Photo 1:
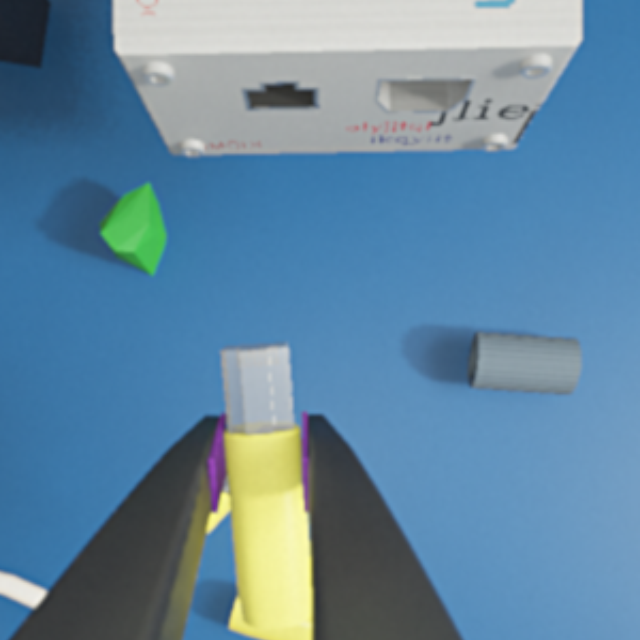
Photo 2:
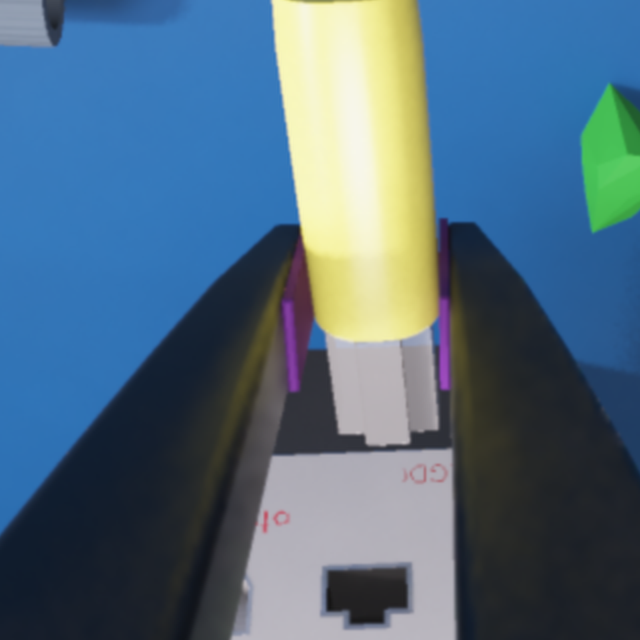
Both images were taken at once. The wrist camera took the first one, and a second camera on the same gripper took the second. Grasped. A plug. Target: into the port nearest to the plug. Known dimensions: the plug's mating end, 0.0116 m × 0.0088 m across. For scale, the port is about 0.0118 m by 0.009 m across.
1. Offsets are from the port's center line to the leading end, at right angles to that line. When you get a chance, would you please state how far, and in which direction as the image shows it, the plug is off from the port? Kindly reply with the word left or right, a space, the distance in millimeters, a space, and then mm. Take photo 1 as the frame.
left 5.3 mm
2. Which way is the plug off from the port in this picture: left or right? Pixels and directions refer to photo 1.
left
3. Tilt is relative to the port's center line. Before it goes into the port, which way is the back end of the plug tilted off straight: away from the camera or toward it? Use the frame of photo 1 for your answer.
The back end is tilted 14° away from the camera.
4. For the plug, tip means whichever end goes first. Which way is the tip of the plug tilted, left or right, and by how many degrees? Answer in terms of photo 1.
Left, 3 degrees
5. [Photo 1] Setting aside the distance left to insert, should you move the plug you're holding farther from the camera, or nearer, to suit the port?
Farther
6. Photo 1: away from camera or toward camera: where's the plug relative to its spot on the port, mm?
toward camera, 0.7 mm
